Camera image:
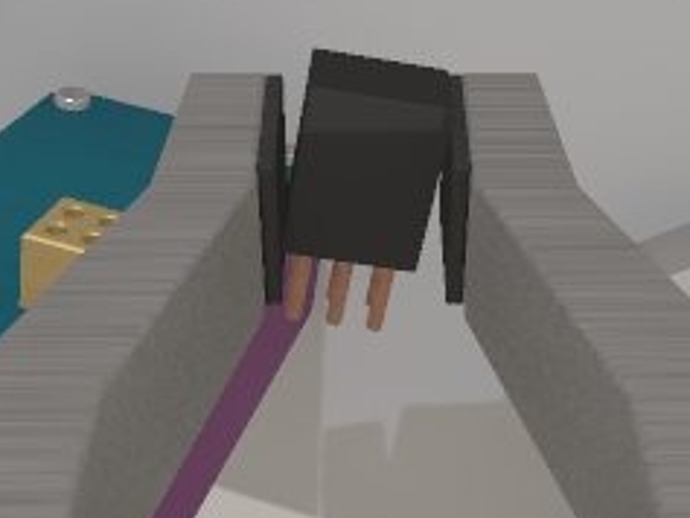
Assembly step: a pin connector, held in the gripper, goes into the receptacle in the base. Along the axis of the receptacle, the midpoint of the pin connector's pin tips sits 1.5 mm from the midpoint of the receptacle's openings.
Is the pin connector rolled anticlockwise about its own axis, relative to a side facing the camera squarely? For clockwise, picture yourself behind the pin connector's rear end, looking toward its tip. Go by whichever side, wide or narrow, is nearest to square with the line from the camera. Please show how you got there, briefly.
Across its tip, its midline runs from [288, 302] to [378, 315]
Square to the camera, that would run from [288, 299] to [378, 318]
So it's rolled about 6° anticlockwise
=> yes
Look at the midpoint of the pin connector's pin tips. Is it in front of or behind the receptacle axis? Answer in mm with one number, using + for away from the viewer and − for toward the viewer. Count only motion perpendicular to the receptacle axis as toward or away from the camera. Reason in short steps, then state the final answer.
Tip at [333, 308], receptacle at [100, 229]
Gap along the axis ≈ 1.5 mm
Pushed straight in, it lands at [332, 318]
Its miss has a component of 64.0 px toward the viewer
Scale that way ≈ 4.14 px/mm
Offset = 64.0 / 4.14 = 15.5 mm
=> -15.5
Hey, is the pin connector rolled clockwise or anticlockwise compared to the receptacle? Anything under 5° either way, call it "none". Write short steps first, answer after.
Across its tip, its midline runs from [288, 302] to [378, 315]
Matched to the receptacle, that would run from [290, 295] to [377, 322]
So it's rolled about 16° anticlockwise
=> anticlockwise
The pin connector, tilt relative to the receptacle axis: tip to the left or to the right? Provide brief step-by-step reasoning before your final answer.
Tip at [333, 308]
30 mm back along its center line: [378, 97]
If it were straight, that would be at [370, 94]
The difference has a component of 8.0 px to the right
At about 8.64 px/mm, that's 8.0 / 8.64 = 0.9 mm
Its rear end leans asin(0.9 / 30) = 2° that way, so its tip points to the left
=> left
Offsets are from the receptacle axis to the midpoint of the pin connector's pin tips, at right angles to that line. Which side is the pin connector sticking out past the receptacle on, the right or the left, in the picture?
right
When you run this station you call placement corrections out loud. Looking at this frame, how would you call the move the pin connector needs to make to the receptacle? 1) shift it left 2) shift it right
1
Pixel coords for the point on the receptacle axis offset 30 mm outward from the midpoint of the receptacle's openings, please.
[114, 22]
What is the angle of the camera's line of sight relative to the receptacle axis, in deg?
59
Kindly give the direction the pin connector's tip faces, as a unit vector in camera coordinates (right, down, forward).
[-0.18, 0.85, 0.49]
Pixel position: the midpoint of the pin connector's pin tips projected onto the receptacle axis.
[101, 220]
